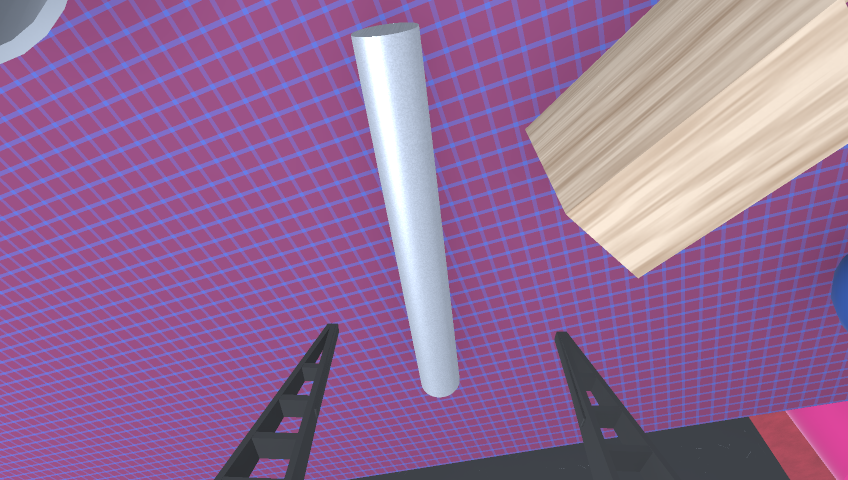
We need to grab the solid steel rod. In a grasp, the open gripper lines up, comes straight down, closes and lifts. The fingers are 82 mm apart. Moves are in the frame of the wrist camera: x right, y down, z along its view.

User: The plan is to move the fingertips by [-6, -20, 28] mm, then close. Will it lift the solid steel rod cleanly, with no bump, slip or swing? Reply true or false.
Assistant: false
